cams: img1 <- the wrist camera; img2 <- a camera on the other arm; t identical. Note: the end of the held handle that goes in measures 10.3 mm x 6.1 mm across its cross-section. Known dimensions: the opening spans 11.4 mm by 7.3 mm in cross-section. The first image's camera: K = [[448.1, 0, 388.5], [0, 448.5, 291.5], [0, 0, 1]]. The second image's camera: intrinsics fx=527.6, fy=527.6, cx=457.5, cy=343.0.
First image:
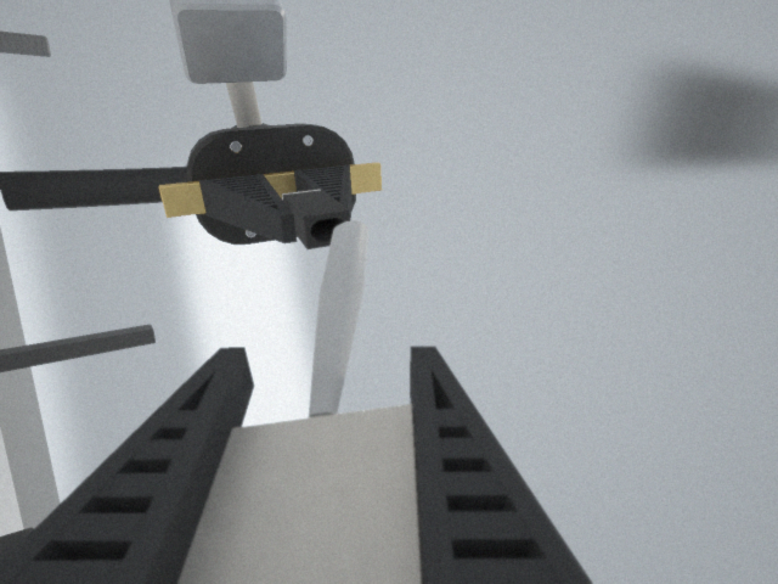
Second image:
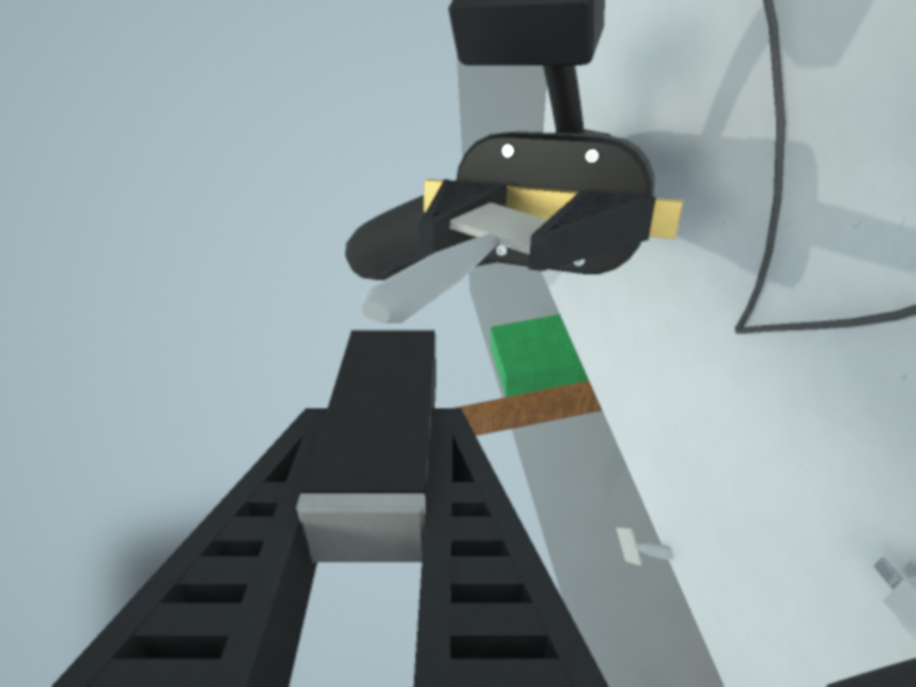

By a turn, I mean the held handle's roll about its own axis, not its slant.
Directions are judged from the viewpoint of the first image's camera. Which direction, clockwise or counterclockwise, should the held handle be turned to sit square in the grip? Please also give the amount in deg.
11° clockwise
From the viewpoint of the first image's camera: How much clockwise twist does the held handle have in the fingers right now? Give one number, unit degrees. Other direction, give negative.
-11
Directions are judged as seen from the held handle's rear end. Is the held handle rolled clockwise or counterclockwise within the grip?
counterclockwise
